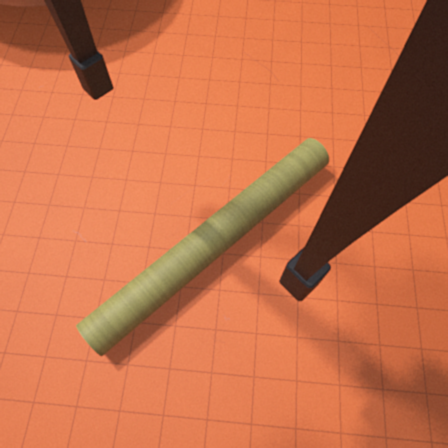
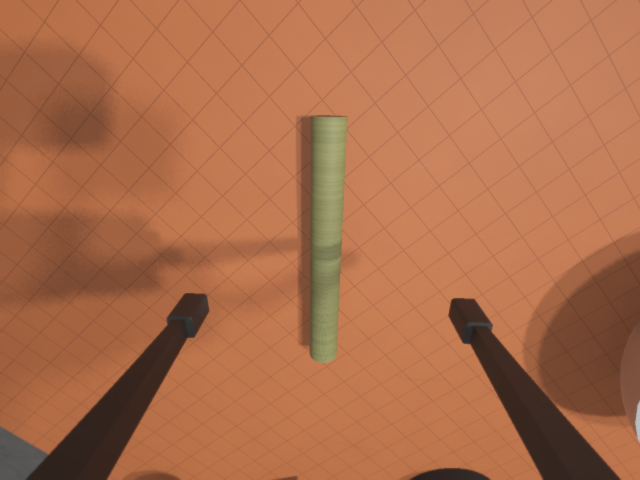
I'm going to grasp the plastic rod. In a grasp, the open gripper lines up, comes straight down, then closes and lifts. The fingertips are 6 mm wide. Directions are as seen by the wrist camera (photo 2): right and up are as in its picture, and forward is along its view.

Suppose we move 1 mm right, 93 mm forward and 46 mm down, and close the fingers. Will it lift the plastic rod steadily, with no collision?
Yes.

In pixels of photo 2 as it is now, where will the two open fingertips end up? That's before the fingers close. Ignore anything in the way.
(257, 345) and (396, 348)

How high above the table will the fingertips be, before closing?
7 mm

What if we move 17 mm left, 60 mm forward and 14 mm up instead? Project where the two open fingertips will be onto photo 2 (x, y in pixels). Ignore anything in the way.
(213, 258) and (376, 261)

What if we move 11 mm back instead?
(197, 309) and (461, 314)

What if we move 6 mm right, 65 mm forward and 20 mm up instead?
(257, 247) and (416, 249)
